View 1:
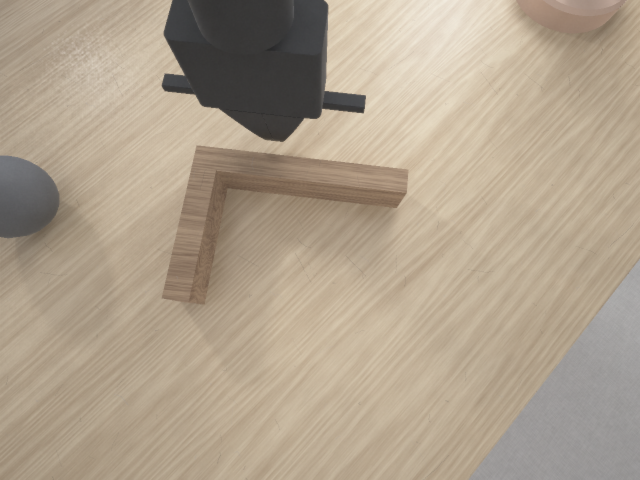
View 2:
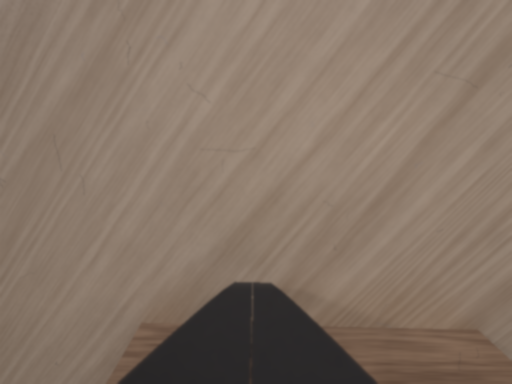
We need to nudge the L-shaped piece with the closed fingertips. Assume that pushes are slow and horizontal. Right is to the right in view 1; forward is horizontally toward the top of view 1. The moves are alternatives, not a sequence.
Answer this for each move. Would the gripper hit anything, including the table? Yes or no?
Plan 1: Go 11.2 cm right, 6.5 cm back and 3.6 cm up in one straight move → Yes
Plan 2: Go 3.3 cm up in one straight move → No
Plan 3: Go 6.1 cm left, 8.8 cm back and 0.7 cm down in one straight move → Yes
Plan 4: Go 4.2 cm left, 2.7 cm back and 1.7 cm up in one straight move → Yes
